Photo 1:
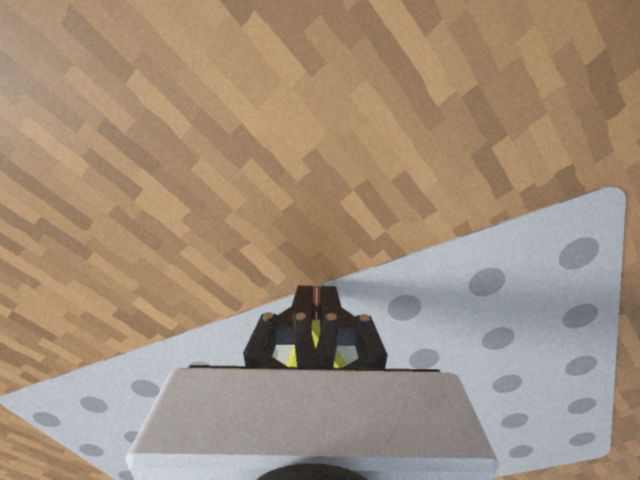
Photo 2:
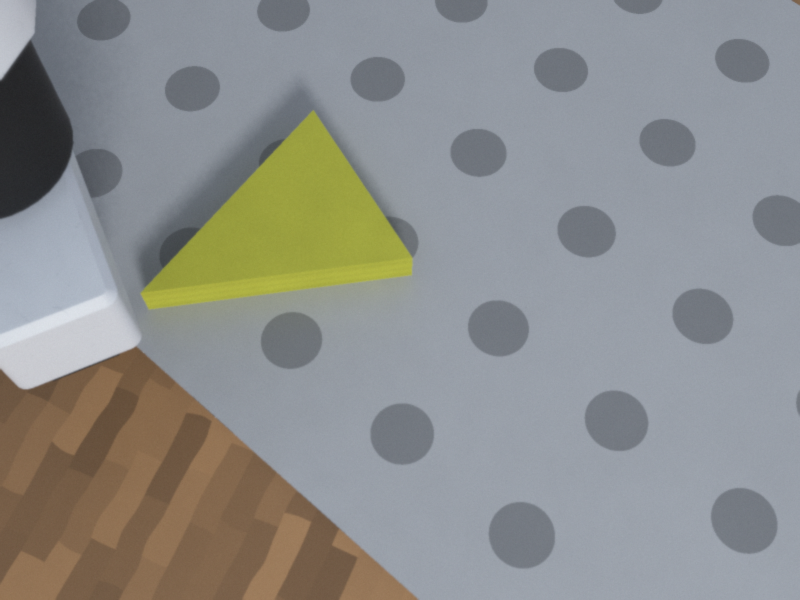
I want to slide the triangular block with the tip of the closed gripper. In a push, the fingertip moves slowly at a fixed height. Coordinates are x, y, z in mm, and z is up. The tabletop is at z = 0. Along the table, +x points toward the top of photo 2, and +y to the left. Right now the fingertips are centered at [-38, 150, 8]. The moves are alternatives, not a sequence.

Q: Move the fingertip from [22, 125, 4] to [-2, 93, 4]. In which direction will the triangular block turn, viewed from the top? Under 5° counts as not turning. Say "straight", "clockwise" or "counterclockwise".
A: straight

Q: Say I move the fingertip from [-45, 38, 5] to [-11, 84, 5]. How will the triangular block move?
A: It slides, and turns counterclockwise by about 15° (seen from above).

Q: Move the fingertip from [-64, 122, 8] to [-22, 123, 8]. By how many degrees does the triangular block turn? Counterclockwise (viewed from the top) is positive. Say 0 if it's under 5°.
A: -24

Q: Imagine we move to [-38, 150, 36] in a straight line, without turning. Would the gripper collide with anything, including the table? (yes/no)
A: no

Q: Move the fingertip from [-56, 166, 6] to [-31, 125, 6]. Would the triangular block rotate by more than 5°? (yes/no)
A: no

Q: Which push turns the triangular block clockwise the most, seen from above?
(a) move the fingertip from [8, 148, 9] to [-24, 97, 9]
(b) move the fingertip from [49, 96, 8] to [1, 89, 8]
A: (b)
